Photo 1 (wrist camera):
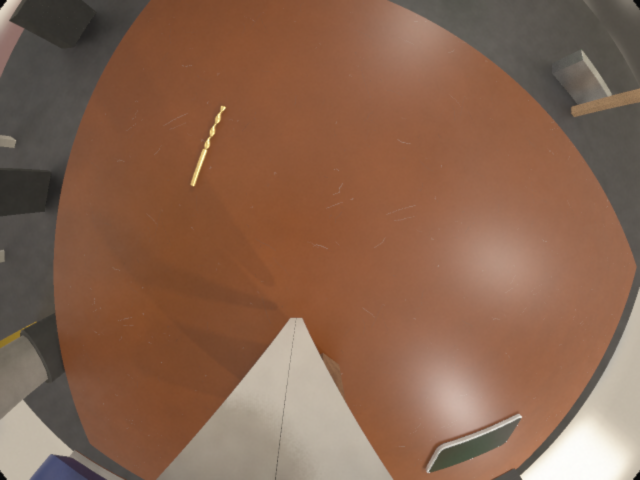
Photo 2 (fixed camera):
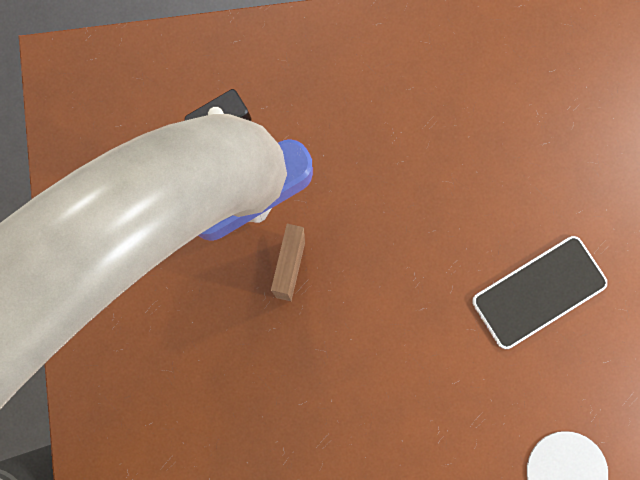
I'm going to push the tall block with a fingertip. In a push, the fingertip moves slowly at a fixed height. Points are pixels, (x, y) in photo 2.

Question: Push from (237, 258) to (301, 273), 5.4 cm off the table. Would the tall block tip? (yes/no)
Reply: yes
